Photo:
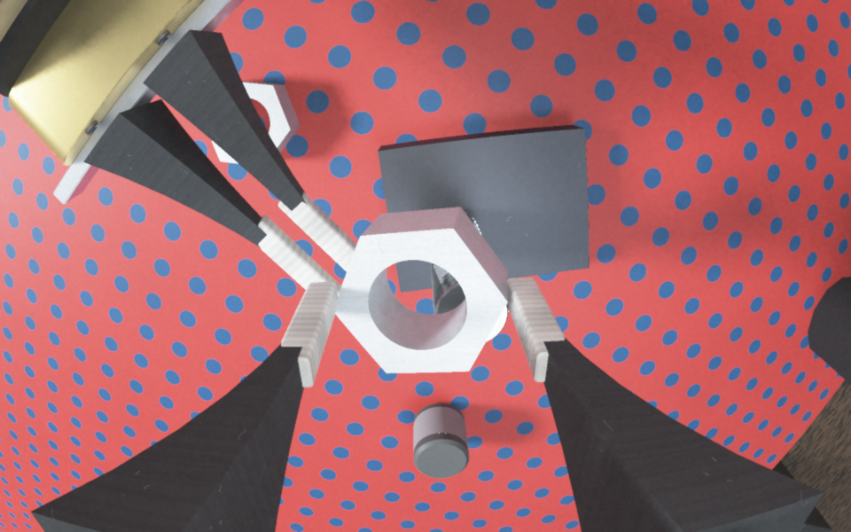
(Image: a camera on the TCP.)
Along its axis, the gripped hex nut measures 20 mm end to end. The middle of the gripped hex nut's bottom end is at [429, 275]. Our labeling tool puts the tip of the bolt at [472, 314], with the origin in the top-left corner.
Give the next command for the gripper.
Swing the gripped hex nut's back end 9.7° to the right, pivoting on its leading end. Move the gripped hex nut 10.8 mm to the right and 17.8 mm further from the camera. Then slide it straight on.
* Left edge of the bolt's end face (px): [437, 320]
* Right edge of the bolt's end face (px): [506, 309]
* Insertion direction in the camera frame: [-0.03, -0.38, 0.93]
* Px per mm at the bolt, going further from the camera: 2.8
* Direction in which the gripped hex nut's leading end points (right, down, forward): [0.14, -0.37, 0.92]
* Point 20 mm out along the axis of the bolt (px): [479, 348]
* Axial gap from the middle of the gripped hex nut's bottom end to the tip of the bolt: 6.2 mm
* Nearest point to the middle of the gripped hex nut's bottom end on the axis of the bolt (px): [474, 324]
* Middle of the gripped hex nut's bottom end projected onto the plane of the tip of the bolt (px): [428, 267]
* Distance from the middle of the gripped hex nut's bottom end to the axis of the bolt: 20.8 mm
